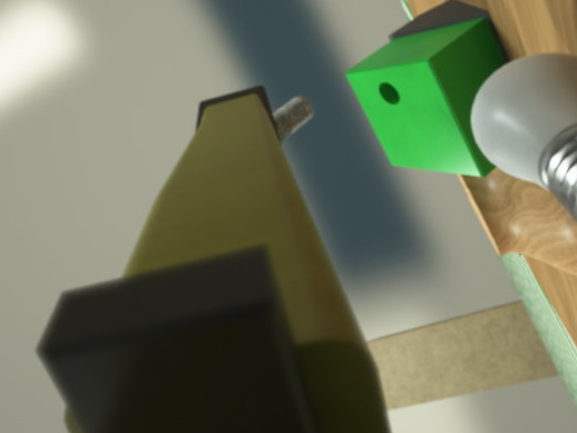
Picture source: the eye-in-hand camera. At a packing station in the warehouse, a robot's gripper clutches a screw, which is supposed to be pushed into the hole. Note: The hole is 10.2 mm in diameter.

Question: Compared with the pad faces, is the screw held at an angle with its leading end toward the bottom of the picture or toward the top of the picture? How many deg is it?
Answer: 0°
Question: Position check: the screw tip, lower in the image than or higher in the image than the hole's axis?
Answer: higher
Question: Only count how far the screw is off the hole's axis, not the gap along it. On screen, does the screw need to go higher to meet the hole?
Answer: No
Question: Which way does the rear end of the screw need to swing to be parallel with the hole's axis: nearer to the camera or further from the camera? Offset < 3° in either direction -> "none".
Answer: further
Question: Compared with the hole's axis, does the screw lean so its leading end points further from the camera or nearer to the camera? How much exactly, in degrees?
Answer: further, 21°
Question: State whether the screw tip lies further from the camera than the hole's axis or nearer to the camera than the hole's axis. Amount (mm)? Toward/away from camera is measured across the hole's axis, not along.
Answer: further, 0.9 mm
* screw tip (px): (302, 107)
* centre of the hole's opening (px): (389, 93)
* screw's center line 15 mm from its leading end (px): (279, 125)
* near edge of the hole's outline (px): (396, 89)
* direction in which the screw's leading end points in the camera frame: [0.65, -0.44, 0.62]
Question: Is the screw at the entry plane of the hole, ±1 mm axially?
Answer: no
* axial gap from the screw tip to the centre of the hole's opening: 32.8 mm
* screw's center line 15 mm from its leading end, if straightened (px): (271, 129)
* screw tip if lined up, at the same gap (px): (327, 139)
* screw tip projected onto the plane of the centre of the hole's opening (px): (365, 64)
